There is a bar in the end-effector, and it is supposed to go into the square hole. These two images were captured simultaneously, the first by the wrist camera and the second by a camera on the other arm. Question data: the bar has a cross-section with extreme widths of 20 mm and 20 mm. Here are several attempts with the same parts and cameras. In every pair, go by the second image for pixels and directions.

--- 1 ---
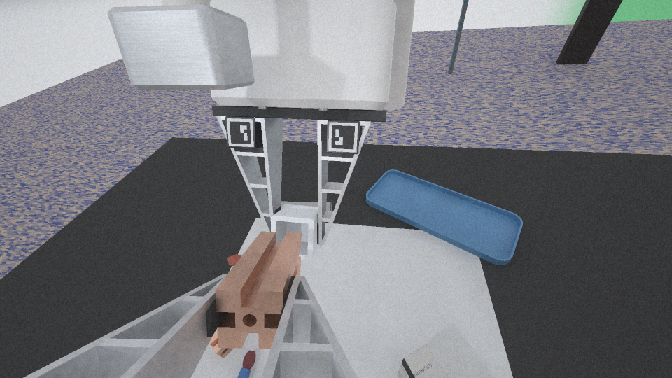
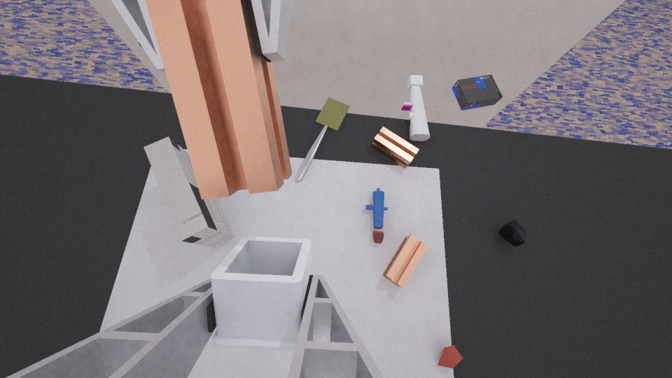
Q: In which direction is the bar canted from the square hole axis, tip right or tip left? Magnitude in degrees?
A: right, 9°
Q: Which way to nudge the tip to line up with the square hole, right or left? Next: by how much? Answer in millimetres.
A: right, 3.6 mm
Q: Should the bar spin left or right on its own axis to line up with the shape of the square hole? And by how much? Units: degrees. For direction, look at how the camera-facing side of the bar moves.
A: 0°
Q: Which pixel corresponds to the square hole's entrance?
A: (267, 255)
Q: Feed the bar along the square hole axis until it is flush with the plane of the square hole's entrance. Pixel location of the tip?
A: (256, 260)
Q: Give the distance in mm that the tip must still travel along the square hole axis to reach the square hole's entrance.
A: 25.2 mm

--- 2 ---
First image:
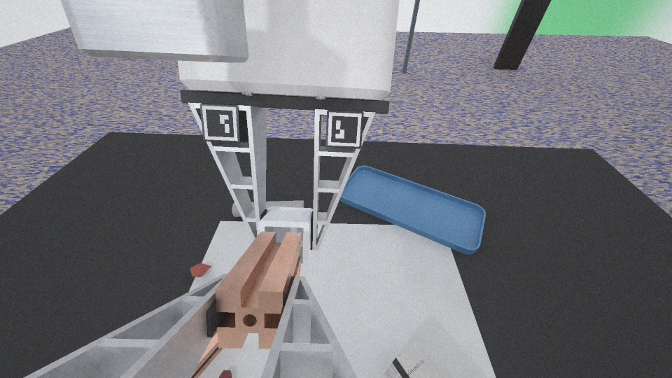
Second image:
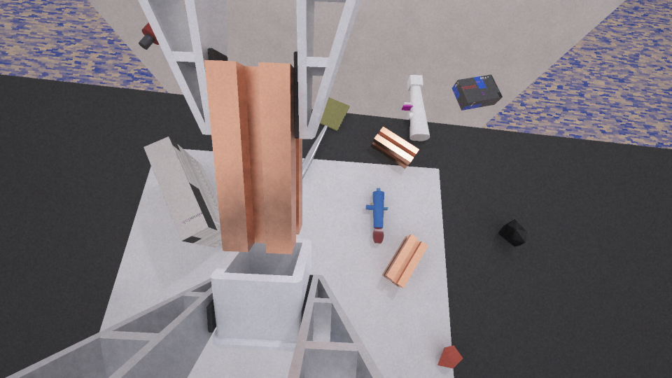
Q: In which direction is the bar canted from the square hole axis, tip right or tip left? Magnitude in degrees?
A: 0°
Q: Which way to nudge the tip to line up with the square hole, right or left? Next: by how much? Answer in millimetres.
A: 0.0 mm
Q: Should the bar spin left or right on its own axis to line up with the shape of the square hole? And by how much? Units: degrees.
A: 0°
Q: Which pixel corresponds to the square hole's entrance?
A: (267, 255)
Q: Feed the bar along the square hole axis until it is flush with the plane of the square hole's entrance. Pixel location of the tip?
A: (267, 255)
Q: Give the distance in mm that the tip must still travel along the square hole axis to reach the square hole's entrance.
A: 7.1 mm

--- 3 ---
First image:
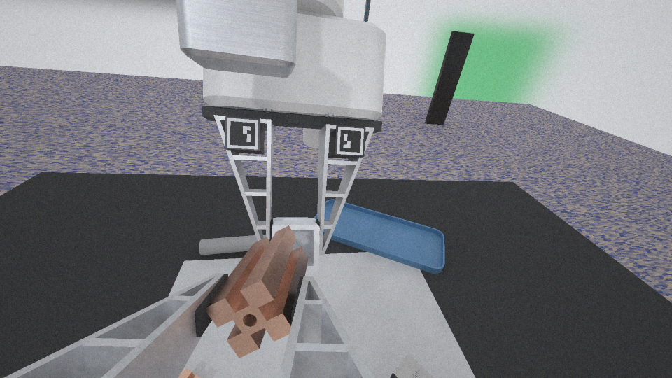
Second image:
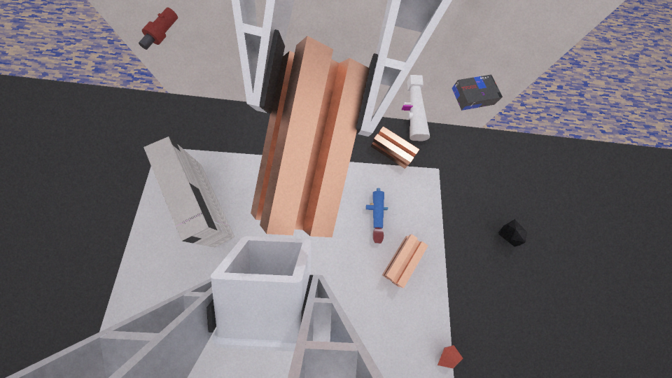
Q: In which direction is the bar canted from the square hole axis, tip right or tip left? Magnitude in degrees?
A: left, 13°
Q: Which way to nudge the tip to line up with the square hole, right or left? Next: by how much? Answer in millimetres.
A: left, 7.1 mm
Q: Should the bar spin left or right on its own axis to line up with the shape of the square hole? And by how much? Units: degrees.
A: left, 30°
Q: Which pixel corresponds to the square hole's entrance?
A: (267, 255)
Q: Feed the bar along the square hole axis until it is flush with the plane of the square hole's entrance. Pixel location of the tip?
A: (290, 260)
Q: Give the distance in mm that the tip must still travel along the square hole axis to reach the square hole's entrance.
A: 12.5 mm
